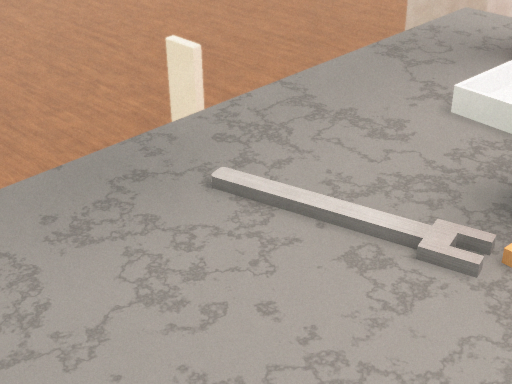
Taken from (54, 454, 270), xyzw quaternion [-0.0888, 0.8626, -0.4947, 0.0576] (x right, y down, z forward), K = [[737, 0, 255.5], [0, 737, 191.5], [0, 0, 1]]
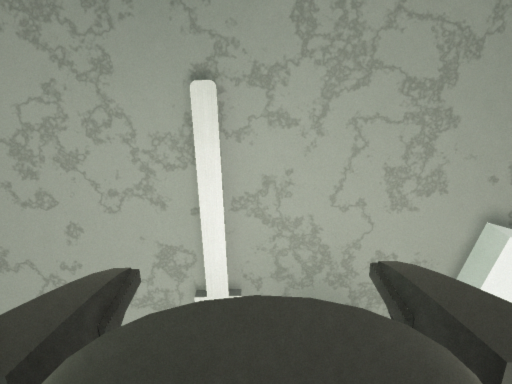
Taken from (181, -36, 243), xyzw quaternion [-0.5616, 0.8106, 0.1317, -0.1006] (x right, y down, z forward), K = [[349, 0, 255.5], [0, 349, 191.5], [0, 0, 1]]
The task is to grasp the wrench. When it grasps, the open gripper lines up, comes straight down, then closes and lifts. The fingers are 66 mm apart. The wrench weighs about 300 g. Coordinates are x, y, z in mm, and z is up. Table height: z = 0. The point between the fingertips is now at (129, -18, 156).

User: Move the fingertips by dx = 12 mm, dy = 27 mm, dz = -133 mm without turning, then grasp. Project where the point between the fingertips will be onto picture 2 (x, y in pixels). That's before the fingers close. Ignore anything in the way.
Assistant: (206, 157)

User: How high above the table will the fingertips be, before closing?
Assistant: 22 mm

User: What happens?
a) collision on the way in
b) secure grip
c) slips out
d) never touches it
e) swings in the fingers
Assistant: d
